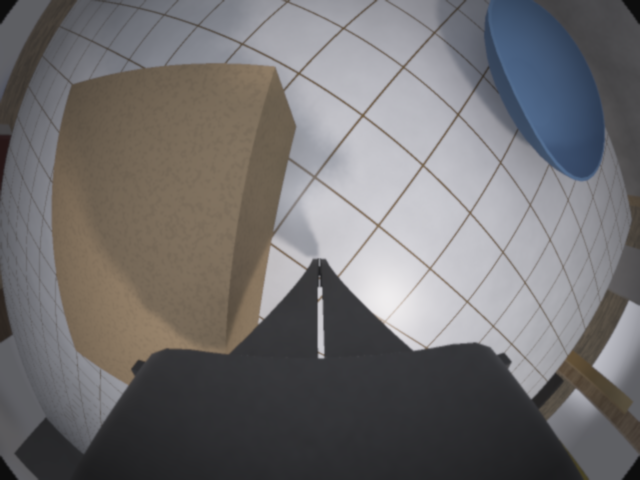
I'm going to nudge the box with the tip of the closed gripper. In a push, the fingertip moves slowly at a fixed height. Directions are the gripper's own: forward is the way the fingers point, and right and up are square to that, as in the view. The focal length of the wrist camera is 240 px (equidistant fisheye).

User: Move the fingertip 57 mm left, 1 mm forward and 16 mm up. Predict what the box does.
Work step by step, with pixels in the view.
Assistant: The push goes from (319, 263) to (235, 241).
In the view, it goes mostly left.
The center of mass is at (159, 242). Projected to the push's height, it's at (185, 232).
The push's line passes through the center of mass.
Pushing left, through the center of mass, slides it with almost no turn.
Answer: It slides along with almost no turn.

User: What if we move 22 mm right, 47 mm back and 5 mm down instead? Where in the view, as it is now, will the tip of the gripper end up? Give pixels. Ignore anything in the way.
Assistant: (364, 307)

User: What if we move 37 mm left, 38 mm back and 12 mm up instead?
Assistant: (248, 271)
